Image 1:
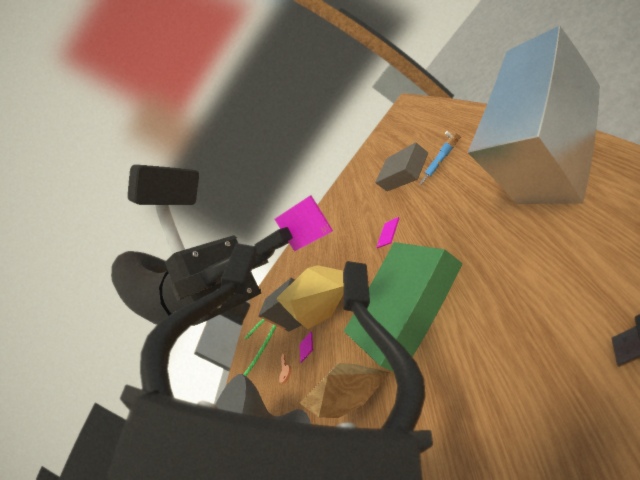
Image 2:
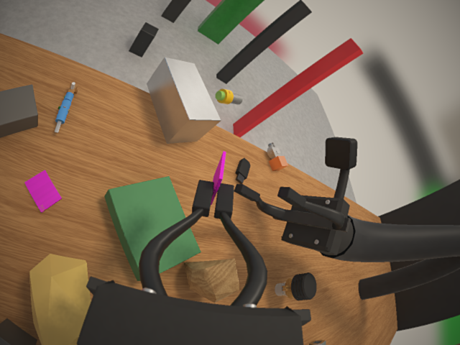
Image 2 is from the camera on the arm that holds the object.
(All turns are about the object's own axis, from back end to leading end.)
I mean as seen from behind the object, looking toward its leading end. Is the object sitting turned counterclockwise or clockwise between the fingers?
clockwise
